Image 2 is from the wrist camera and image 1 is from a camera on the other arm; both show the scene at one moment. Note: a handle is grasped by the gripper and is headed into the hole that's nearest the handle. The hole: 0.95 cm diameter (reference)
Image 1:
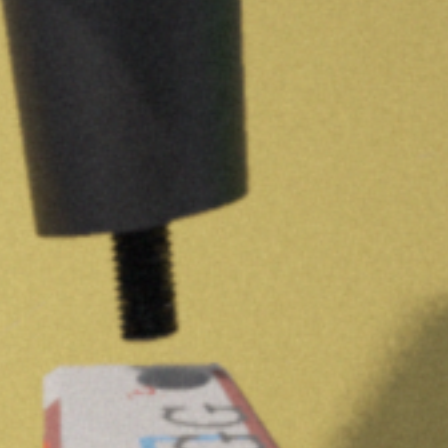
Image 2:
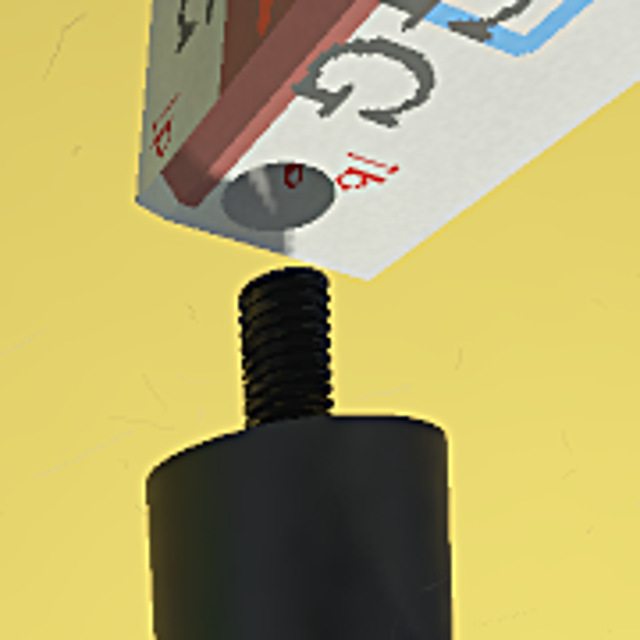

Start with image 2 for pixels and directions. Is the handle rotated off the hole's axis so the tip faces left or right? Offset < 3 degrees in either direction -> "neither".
left

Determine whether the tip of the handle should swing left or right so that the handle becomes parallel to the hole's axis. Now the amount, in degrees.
7.5 degrees right

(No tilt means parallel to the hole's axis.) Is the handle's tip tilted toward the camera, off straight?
Yes.

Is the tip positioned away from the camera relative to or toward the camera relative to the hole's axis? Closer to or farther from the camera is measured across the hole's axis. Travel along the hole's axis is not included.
away

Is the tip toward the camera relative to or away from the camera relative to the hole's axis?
away

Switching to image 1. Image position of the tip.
(149, 334)

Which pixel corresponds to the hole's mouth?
(172, 379)

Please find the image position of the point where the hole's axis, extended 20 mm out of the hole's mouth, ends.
(184, 220)

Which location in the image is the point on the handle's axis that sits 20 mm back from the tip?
(134, 175)

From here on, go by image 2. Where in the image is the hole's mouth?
(277, 198)

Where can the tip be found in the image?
(282, 286)

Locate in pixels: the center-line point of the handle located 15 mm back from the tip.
(290, 460)

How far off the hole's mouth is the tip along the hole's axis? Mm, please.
5 mm

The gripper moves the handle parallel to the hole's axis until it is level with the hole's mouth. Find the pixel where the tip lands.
(288, 225)

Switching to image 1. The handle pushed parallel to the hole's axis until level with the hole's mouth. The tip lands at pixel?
(147, 373)
